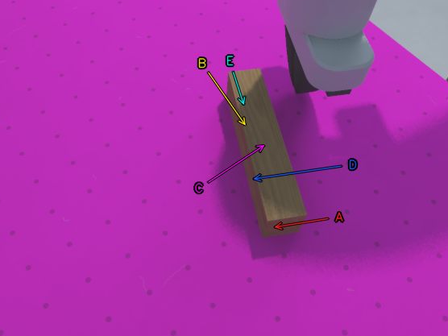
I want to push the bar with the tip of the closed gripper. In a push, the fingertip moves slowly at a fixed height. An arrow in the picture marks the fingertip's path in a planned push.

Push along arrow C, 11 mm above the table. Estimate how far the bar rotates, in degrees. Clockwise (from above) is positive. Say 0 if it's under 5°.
0
